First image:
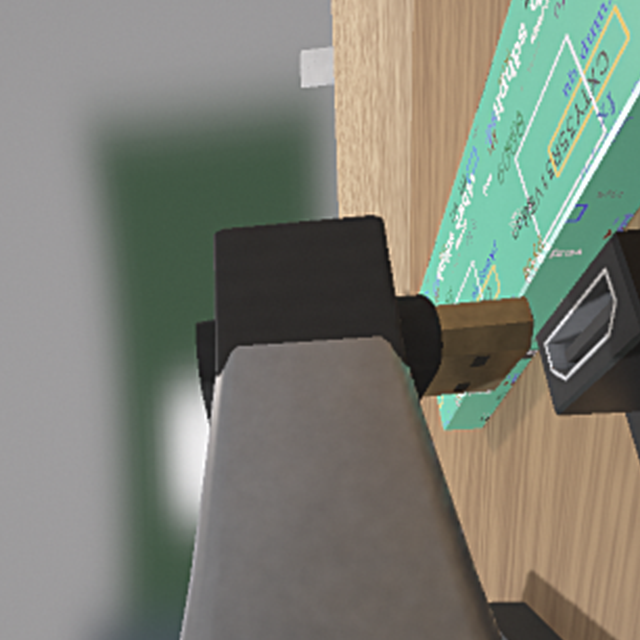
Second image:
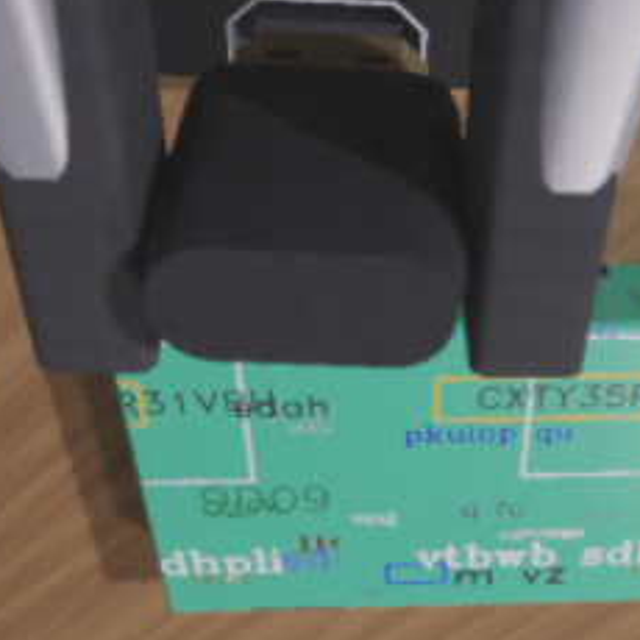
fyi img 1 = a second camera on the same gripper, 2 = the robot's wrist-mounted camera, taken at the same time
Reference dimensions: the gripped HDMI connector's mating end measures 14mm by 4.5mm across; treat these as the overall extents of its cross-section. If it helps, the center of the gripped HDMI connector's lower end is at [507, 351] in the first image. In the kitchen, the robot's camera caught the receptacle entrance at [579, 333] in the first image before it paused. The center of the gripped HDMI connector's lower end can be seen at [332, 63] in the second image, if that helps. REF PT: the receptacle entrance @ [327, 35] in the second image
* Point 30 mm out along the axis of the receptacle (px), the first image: [280, 354]
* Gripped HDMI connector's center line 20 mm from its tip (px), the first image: [311, 369]
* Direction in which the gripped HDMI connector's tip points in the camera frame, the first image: [0.99, -0.09, -0.07]
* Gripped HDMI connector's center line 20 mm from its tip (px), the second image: [315, 204]
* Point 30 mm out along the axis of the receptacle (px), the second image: [321, 266]
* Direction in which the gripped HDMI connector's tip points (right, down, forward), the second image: [-0.02, -0.71, 0.70]
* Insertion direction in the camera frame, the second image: [-0.06, -0.75, 0.66]
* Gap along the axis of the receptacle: 7 mm
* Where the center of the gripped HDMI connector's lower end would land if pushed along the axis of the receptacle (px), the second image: [332, 19]
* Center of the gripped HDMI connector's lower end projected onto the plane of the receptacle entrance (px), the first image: [580, 346]
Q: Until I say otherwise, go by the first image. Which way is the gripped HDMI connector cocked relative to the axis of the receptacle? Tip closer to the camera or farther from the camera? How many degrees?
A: 3.4 degrees farther
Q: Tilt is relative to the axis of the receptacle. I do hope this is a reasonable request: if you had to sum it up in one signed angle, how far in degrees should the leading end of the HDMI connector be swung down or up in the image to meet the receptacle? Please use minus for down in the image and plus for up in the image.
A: -1.7°
